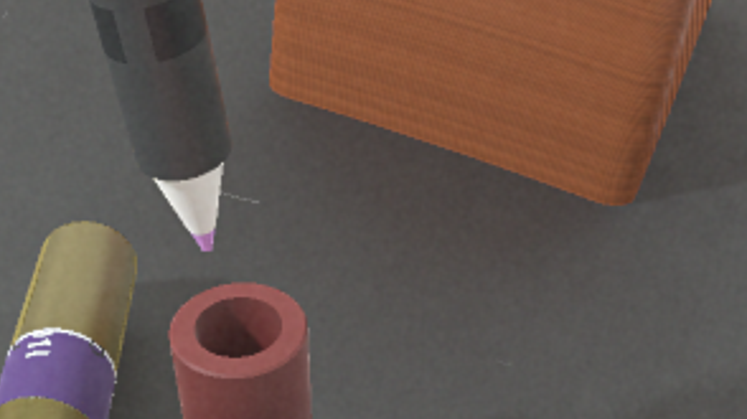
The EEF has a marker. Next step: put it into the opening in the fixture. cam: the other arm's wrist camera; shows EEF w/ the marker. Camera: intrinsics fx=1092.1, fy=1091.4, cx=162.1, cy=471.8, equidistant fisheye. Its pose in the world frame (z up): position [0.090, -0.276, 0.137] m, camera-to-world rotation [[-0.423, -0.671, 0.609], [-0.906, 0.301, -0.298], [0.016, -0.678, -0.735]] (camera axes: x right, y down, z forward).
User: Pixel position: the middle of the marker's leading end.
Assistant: [207, 248]

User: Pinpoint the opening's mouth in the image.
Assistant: [238, 326]

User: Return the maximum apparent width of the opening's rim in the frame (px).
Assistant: 89 px

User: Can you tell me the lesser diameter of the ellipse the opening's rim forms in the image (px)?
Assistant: 60 px

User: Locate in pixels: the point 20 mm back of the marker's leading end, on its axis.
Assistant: [175, 119]

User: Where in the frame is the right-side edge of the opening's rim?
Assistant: [282, 321]

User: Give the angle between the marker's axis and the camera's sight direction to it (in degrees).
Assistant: 48.2 deg

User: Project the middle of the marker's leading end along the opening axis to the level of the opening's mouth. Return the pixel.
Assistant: [219, 337]

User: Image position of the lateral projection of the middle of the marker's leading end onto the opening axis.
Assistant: [228, 237]

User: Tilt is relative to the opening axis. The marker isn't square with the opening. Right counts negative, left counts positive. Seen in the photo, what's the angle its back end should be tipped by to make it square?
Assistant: -4.4°

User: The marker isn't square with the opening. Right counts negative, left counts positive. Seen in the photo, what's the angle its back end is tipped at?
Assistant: 4.4°

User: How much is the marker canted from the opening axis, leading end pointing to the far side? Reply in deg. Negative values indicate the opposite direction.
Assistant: 3.5

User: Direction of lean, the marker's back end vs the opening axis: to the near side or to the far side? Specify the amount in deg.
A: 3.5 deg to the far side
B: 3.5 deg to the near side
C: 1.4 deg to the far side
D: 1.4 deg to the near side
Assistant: B

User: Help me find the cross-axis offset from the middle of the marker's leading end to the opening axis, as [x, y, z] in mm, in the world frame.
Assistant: [0.5, -3.1, 0.5]

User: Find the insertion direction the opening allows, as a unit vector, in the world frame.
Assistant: [-0.02, -0.15, -0.99]

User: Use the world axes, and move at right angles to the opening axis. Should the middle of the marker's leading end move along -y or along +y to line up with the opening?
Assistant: -y

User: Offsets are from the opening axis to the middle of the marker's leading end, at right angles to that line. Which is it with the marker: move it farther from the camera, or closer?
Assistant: Move it farther from the camera, 1.7 mm.

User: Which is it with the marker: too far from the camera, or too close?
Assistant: Too close to the camera, 1.7 mm.

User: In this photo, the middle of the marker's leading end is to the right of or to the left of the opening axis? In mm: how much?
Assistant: left, 2.7 mm

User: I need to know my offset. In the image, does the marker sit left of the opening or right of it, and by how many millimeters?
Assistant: Left of it, 2.7 mm

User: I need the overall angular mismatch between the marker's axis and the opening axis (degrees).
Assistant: 5.6 deg

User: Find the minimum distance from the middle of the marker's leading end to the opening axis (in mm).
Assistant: 3.2 mm
